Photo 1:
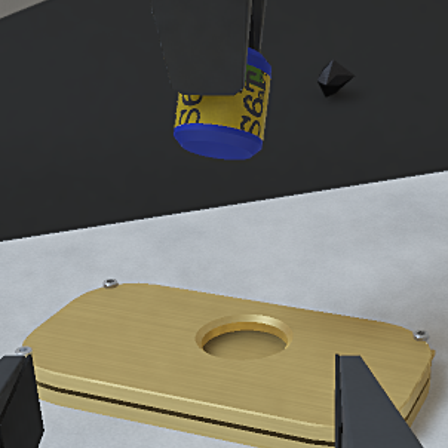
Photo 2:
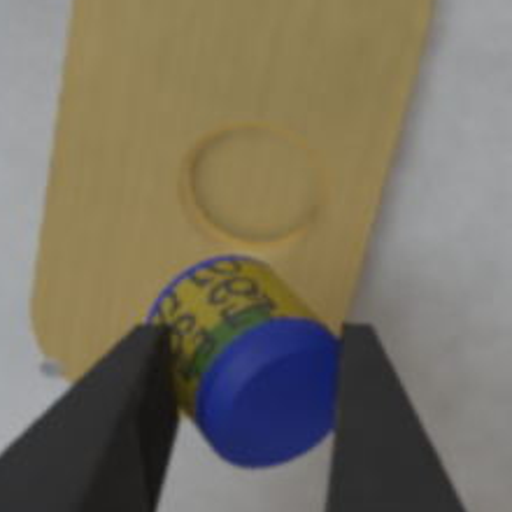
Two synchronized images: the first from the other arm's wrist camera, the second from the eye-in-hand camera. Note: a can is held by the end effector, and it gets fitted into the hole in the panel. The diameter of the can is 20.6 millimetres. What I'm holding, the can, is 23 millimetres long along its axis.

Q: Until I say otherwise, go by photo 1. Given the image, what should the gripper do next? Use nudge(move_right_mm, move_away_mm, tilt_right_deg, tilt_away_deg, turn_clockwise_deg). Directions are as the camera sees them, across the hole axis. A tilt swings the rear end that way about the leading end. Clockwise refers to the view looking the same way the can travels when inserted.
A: nudge(4.7, -0.5, -10, -31, 0)
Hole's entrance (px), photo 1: (244, 336)
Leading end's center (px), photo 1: (216, 150)
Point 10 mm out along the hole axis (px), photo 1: (242, 301)
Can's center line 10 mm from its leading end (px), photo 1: (222, 107)
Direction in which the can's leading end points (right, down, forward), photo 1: [-0.12, 0.99, -0.01]
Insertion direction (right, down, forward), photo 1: [0.00, 0.86, 0.51]
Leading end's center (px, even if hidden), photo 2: (210, 317)
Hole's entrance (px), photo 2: (253, 193)
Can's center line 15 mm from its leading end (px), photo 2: (260, 376)
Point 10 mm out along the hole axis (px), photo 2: (246, 220)
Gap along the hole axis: 49 mm
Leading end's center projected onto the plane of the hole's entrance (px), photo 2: (249, 167)
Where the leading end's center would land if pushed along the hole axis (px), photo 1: (226, 336)
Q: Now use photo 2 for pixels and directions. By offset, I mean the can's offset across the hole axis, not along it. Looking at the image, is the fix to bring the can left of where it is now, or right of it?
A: The fix is to bring it right.
